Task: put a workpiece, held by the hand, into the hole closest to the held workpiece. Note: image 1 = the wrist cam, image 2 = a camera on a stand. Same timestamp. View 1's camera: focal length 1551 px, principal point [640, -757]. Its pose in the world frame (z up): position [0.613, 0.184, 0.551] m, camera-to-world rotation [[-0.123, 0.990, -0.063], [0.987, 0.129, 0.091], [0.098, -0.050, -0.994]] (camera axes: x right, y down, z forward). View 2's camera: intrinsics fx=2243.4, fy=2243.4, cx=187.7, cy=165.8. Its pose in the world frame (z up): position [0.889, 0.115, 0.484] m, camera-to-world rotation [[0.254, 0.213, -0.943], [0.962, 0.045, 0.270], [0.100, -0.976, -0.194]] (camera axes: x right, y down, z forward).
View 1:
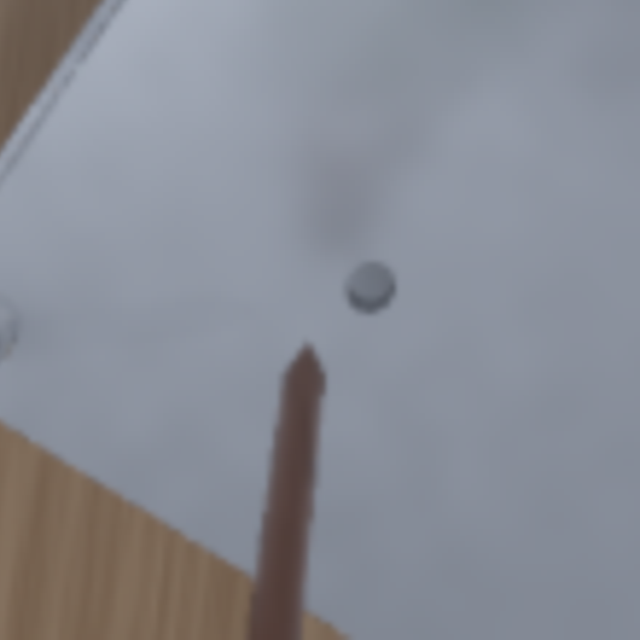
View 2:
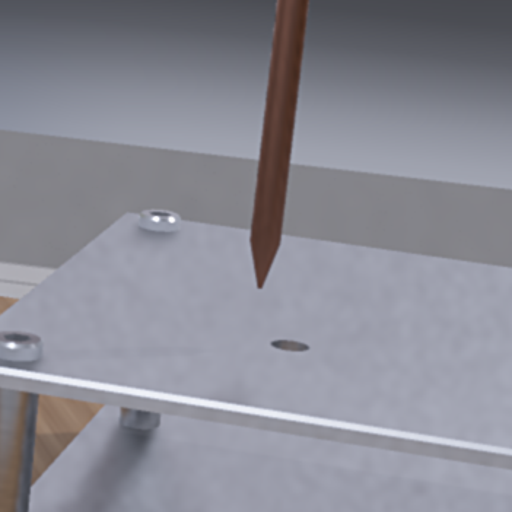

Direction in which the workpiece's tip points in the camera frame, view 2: [-0.11, 0.99, 0.10]
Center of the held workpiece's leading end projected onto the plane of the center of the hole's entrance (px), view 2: [253, 347]
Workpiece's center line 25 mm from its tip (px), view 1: [279, 589]
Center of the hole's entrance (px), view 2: [290, 345]
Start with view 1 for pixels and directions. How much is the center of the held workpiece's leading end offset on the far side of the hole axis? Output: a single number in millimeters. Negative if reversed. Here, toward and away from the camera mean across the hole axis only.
+1
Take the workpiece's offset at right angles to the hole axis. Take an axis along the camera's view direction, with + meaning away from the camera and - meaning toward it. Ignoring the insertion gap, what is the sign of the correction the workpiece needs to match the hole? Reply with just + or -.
-
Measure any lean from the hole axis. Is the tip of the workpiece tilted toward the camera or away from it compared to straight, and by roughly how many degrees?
Away from the camera, 5°
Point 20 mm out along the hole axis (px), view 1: [347, 478]
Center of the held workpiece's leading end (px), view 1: [307, 344]
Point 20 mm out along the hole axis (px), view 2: [312, 146]
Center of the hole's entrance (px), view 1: [370, 287]
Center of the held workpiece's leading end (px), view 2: [259, 288]
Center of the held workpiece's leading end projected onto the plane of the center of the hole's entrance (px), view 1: [316, 294]
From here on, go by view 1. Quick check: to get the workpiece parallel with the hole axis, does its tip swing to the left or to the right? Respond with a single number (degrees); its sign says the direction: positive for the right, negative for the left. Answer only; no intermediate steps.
+2
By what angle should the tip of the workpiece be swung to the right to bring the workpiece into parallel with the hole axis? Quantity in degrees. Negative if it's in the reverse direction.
+2
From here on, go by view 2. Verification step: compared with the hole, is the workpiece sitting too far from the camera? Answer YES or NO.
NO
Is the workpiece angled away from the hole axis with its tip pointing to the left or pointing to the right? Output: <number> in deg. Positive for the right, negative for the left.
0
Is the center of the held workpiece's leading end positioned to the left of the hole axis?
Yes
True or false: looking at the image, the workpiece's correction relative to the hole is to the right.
True
